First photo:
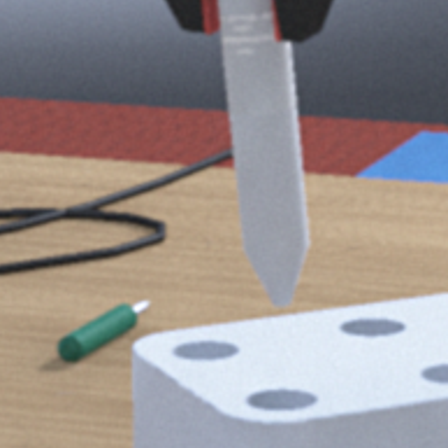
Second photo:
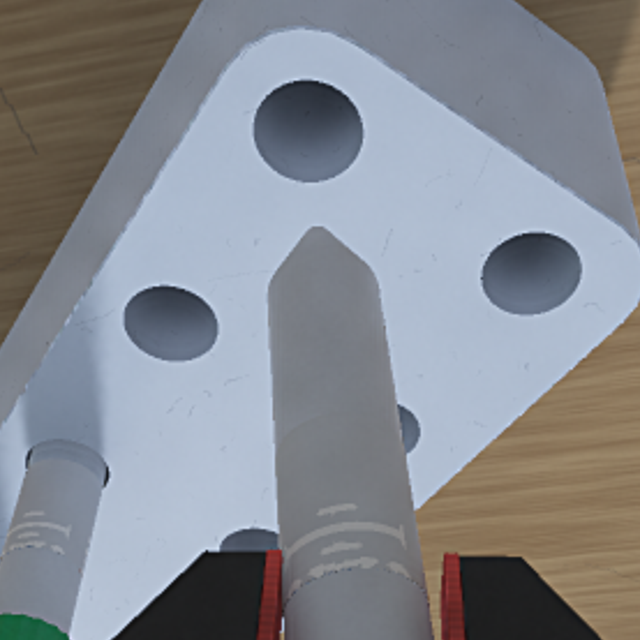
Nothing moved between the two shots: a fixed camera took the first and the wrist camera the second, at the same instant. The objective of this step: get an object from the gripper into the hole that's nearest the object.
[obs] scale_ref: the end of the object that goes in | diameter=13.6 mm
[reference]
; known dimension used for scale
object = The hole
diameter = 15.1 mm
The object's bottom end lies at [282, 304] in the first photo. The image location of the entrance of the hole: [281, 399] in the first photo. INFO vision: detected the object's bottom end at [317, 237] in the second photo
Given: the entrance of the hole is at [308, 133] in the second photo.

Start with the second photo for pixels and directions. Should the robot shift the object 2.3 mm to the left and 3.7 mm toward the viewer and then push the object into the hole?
No. Swing the object's tail end 5.7° to the left, pivoting on its tip. Then make that move, and guide it straight in.
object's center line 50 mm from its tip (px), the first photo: [258, 62]
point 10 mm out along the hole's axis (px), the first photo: [280, 352]
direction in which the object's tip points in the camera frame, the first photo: [0.09, 0.99, 0.12]
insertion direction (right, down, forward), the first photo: [0.01, 0.99, 0.17]
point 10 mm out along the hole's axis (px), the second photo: [304, 172]
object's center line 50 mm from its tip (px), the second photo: [347, 528]
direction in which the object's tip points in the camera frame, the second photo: [-0.08, -0.75, 0.65]
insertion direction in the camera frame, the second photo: [0.02, -0.75, 0.66]
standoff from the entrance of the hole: 18.7 mm
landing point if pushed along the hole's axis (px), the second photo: [322, 159]
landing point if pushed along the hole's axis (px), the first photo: [283, 393]
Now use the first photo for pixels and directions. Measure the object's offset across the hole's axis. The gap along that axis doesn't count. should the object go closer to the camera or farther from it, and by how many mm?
closer to the camera, 4.3 mm
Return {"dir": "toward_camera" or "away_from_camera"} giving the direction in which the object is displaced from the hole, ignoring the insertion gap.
{"dir": "away_from_camera"}
